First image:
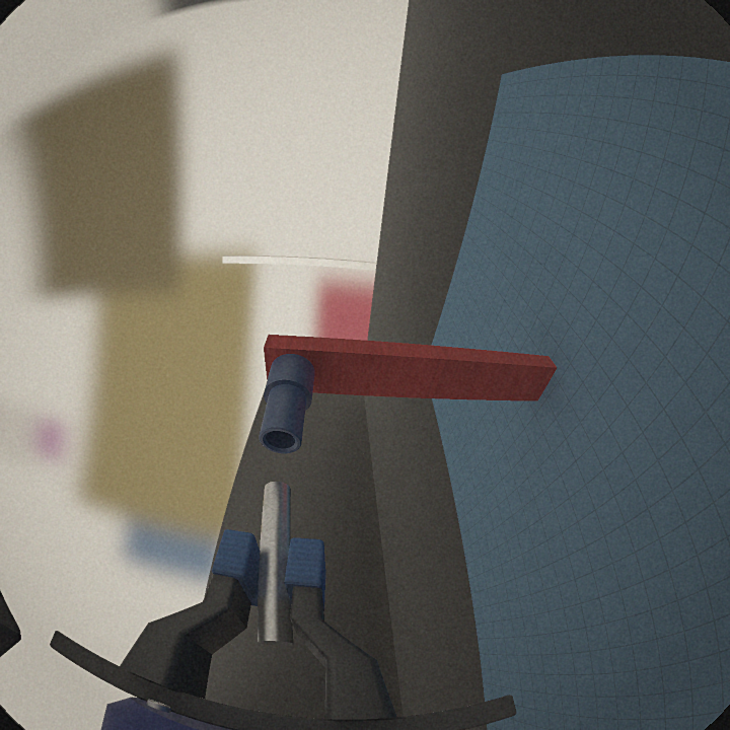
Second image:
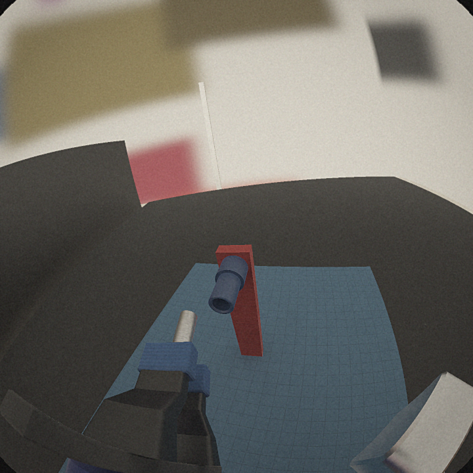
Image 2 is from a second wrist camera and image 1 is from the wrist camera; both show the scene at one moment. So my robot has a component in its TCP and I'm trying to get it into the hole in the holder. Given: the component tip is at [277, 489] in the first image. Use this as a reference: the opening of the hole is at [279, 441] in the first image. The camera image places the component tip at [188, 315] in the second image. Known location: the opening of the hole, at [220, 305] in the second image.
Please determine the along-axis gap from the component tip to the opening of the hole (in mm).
9.8 mm
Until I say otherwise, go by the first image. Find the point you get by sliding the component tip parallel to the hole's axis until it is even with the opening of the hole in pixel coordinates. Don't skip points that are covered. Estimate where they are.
[280, 465]
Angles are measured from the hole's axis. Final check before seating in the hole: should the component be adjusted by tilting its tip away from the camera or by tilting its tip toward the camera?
It should be adjusted by tilting its tip 9° toward the camera.
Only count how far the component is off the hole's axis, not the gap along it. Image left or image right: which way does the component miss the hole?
Image right
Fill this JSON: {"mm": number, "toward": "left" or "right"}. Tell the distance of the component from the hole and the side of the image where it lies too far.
{"mm": 1.5, "toward": "right"}
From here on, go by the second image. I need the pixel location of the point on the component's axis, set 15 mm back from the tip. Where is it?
[182, 340]
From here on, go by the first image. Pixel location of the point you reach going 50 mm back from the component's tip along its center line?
[275, 635]
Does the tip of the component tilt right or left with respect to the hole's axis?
Left
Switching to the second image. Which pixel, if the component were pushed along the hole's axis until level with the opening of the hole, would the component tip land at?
[195, 302]
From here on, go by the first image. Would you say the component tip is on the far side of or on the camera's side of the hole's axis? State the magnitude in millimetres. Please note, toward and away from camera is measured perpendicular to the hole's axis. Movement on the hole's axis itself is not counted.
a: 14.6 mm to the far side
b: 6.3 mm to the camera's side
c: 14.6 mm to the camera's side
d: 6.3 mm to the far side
a
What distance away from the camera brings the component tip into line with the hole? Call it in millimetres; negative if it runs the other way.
-14.6
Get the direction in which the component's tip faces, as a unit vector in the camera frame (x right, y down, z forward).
[-0.14, -0.51, 0.85]
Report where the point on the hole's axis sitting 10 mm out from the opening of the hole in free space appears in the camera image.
[275, 467]
